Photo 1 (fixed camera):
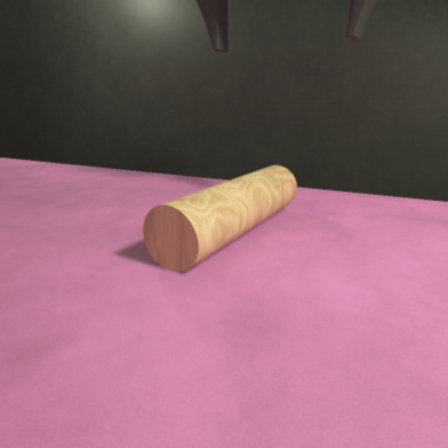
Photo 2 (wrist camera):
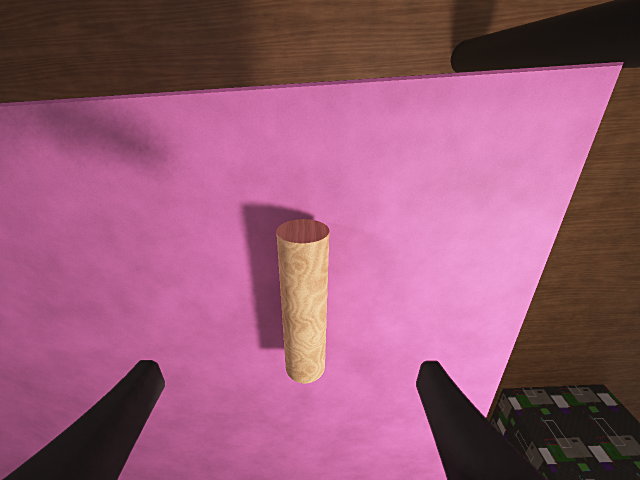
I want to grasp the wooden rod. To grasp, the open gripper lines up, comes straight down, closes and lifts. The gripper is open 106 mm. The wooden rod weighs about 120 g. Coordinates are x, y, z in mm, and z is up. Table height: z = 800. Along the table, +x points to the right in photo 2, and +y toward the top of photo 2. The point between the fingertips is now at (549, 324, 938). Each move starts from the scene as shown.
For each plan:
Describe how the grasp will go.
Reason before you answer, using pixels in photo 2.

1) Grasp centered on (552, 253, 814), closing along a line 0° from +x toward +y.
Open fingertips: (250, 303) and (367, 302)
Their height above the table: 14 mm
Way in: clear.
The fingers overlap it by 26 mm from their tips.
Width at the pads: 39 mm
Once gripped, the pads press on it head-on.
Weight: about 120 g
Center of mass: (304, 307), 1 mm horizontally from the middle of where it's gripped
The pads can hold that.
Answer: It's held firmly, and lifts cleanly.

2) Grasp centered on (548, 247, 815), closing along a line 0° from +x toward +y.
Open fingertips: (246, 308) and (362, 307)
Their height above the table: 15 mm
Way in: clear.
The fingers overlap it by 25 mm from their tips.
Width at the pads: 40 mm
Once gripped, the pads press on it head-on.
Weight: about 120 g
Center of mass: (304, 307), 6 mm horizontally from the middle of where it's gripped
The pads can hold that.
Answer: It's held firmly, and lifts cleanly.

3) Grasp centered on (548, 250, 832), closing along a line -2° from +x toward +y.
Open fingertips: (241, 318) and (365, 320)
Their height above the table: 32 mm
Way in: clear.
The fingers overlap it by 8 mm from their tips.
They meet a corner or a slope.
That's too steep for friction to hold.
Answer: It slips out of the fingers as they lift.
